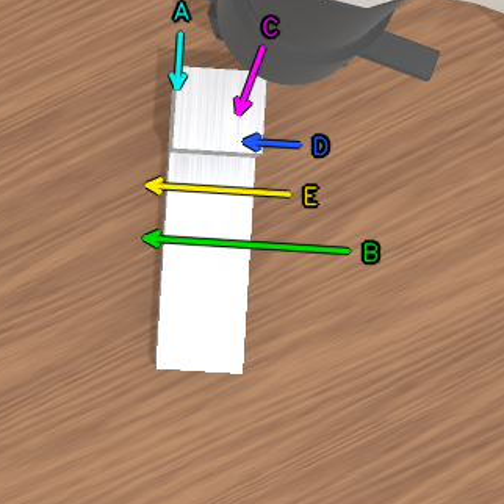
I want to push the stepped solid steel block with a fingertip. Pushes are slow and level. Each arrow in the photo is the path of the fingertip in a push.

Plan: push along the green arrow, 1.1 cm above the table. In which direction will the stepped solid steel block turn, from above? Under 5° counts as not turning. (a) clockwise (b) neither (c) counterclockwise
a
